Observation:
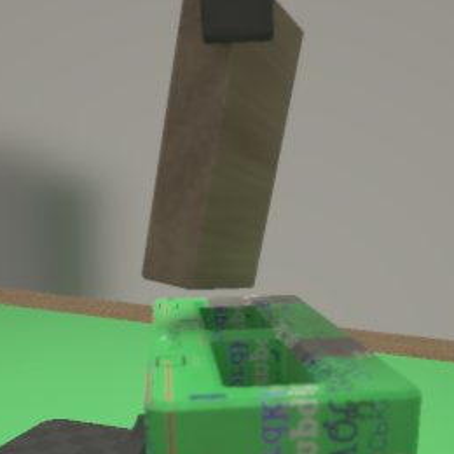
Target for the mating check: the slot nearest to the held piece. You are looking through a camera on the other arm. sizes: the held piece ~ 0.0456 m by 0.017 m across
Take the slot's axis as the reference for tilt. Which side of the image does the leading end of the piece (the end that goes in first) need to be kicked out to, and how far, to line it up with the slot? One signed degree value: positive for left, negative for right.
-12°
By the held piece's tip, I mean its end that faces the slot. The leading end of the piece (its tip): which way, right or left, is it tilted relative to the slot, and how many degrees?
Left, 12°
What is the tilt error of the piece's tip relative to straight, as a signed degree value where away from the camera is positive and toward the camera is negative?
-2°
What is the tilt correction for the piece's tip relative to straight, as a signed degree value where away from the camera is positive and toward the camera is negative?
+2°
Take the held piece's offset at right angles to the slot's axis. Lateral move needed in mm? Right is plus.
10 mm
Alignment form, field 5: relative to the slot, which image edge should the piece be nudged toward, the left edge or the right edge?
Right edge
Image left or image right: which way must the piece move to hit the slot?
Image right
